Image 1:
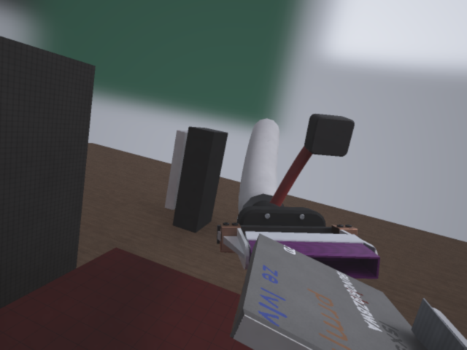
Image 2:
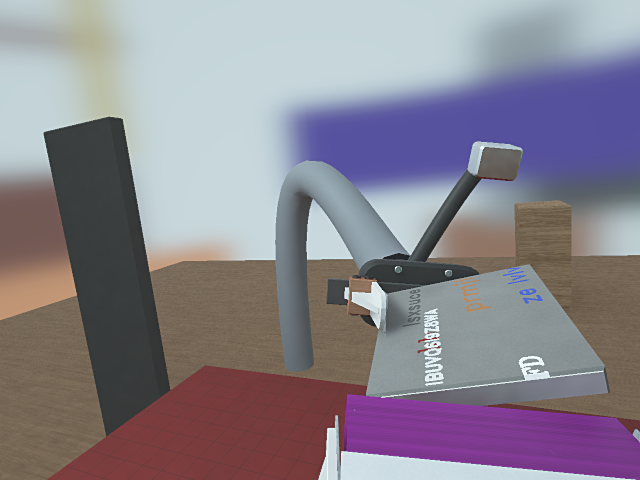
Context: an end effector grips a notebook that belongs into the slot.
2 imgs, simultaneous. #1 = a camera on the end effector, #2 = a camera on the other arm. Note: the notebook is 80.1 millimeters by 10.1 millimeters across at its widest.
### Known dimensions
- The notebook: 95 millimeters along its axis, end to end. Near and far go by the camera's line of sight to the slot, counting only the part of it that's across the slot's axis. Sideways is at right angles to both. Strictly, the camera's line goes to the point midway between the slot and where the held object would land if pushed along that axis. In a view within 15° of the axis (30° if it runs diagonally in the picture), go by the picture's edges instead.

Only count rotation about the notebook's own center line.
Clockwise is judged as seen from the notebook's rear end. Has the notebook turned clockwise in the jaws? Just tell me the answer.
Yes
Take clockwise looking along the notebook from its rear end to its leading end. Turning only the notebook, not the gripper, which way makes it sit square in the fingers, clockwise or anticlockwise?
Anticlockwise
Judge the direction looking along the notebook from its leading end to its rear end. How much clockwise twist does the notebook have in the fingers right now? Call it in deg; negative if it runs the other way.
-22
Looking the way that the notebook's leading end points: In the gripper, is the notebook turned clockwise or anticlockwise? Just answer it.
Clockwise
